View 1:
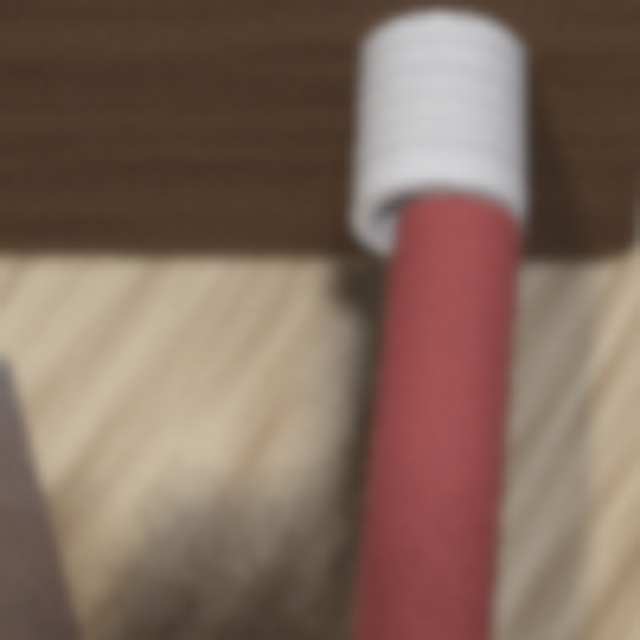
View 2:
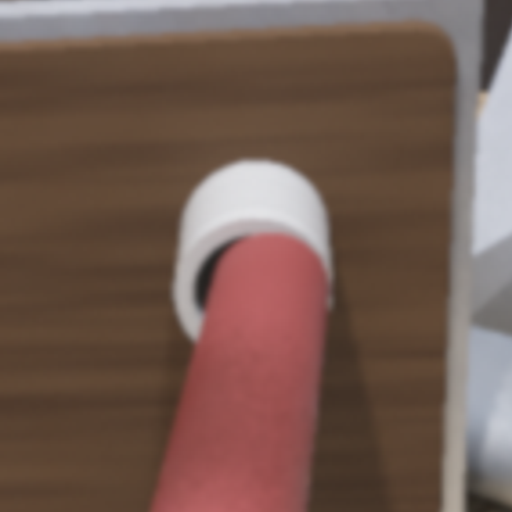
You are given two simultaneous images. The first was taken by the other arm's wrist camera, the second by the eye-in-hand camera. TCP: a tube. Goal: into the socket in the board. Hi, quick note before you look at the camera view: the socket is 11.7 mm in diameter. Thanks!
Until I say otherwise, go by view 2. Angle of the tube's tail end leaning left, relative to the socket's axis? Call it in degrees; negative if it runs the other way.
3

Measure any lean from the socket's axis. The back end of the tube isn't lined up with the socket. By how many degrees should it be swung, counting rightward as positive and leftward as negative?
+3°

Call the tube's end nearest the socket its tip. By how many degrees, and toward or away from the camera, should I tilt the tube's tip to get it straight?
3 degrees, toward the camera.

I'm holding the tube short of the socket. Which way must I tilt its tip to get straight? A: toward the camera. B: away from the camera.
A

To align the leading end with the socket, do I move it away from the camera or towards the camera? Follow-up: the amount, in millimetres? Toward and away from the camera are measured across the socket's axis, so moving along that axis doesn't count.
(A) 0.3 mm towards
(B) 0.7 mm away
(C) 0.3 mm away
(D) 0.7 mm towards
B
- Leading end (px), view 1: (458, 229)
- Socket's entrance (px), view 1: (439, 223)
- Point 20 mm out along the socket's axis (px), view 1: (434, 436)
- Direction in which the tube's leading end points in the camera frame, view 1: [0.06, -0.87, 0.50]
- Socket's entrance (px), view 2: (253, 292)
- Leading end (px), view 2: (271, 288)
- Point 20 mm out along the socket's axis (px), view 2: (251, 374)
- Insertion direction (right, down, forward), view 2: [0.11, -0.51, 0.86]
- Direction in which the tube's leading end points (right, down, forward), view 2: [0.18, -0.46, 0.87]
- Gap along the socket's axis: 1.0 mm
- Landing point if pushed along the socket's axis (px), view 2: (271, 284)
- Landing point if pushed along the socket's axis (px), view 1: (459, 219)
